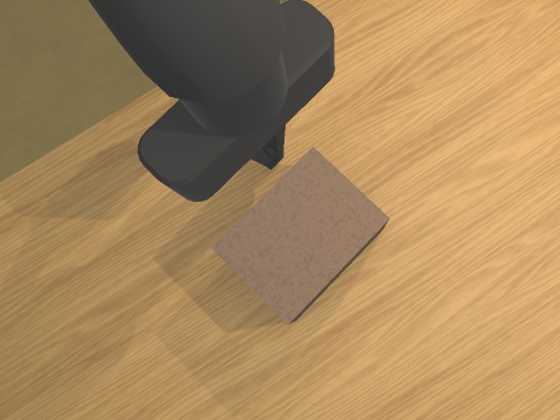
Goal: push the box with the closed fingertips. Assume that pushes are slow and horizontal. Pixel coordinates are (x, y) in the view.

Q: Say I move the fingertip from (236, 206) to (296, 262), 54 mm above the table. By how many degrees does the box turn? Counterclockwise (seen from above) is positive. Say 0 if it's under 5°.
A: 21
